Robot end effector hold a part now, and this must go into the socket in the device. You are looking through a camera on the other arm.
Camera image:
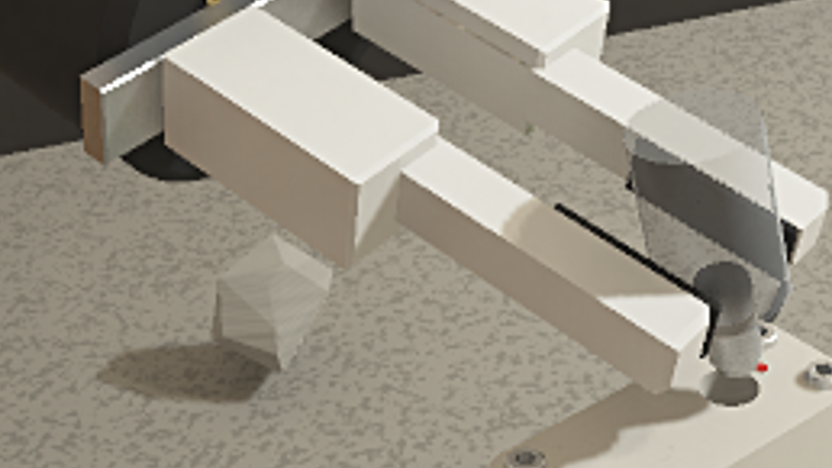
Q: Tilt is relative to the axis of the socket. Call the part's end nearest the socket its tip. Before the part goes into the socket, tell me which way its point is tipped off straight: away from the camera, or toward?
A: Away

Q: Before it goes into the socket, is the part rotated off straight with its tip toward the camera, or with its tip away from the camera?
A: It's rotated with its tip away from the camera.

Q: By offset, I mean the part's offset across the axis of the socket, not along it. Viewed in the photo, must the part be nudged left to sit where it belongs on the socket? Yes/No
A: Yes

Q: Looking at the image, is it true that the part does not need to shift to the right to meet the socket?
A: Yes

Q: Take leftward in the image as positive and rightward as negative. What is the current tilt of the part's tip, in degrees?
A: -10°

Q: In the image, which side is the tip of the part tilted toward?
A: Right

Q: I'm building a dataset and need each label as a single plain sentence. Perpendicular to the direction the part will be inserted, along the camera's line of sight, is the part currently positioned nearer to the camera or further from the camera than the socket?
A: It is positioned nearer to the camera.

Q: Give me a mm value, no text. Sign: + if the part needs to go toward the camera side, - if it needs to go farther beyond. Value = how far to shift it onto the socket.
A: -2

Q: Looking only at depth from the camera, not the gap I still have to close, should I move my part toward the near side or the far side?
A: Toward the far side.
